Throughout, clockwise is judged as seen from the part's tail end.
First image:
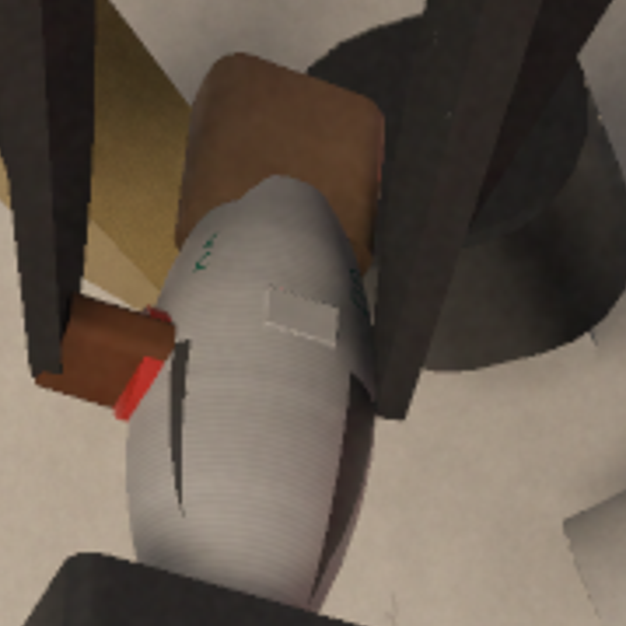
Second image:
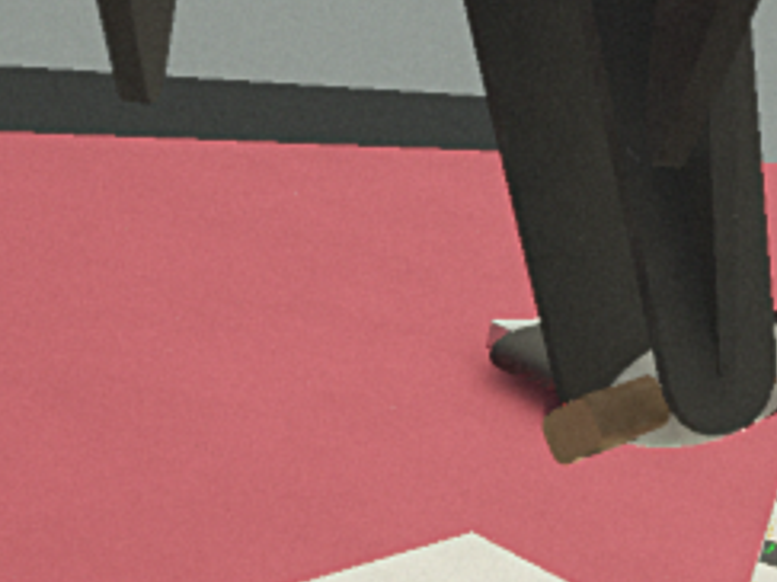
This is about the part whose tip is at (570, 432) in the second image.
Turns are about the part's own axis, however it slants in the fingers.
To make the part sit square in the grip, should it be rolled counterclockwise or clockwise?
counterclockwise
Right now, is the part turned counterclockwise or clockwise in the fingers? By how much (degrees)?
clockwise, 16.7°
